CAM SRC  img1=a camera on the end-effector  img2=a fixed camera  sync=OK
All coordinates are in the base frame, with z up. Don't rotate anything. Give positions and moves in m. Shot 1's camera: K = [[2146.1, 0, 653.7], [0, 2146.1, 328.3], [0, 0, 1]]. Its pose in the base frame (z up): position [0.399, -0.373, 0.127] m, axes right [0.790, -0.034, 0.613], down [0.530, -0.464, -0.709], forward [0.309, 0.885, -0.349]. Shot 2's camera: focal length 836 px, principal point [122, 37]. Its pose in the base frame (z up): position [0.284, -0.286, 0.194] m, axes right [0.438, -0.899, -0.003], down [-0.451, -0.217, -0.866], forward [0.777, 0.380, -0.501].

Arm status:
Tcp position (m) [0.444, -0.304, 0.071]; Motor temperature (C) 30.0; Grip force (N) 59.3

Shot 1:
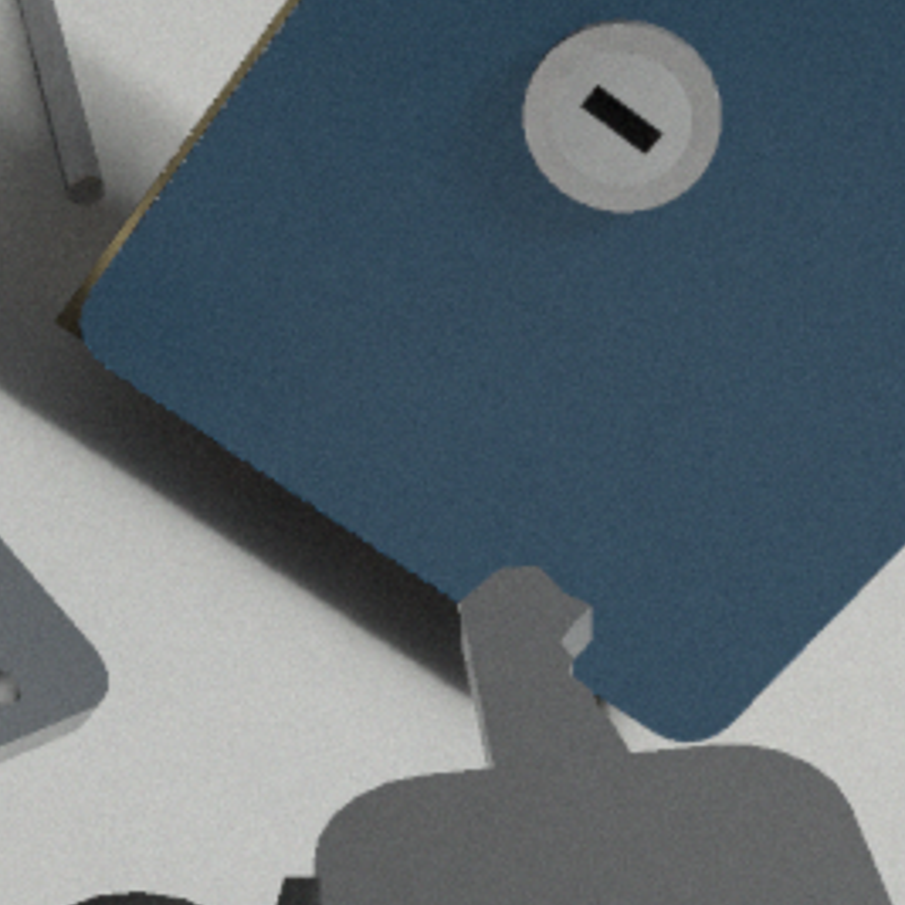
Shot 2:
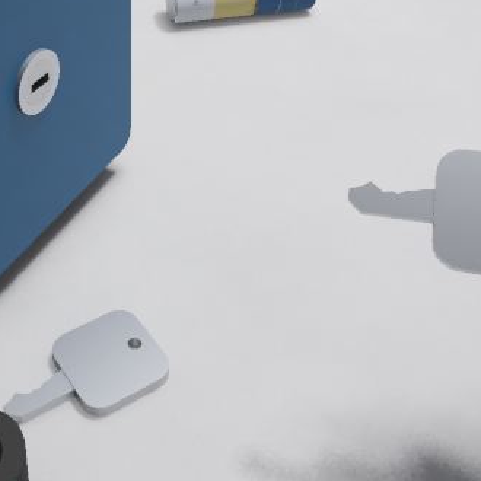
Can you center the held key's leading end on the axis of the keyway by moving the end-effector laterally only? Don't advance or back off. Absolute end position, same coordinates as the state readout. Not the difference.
[0.446, -0.304, 0.071]
